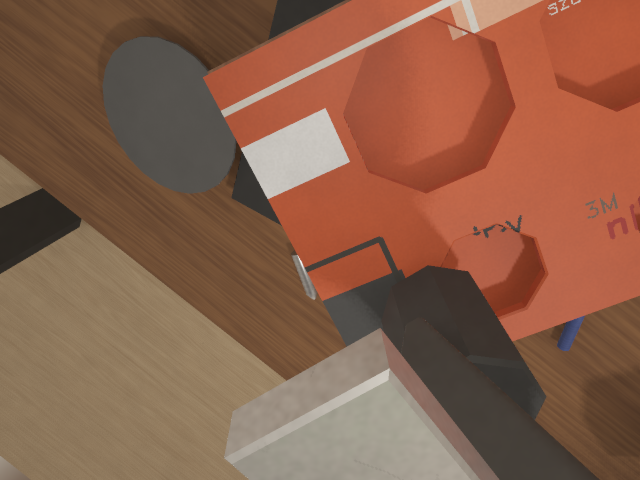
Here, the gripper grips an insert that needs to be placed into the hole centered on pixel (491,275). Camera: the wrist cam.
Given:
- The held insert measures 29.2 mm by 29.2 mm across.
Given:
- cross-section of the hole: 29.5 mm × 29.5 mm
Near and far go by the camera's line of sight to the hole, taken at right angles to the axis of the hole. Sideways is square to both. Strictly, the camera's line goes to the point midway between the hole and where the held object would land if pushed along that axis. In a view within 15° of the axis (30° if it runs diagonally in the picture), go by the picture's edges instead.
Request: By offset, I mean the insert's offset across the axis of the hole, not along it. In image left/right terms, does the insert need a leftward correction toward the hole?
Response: No
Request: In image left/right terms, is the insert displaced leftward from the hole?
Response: Yes
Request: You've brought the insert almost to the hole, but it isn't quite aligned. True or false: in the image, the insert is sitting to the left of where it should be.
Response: True
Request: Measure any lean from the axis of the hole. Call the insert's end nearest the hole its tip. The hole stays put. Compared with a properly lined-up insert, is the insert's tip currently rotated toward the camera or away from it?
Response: The tip is rotated 5° toward the camera.
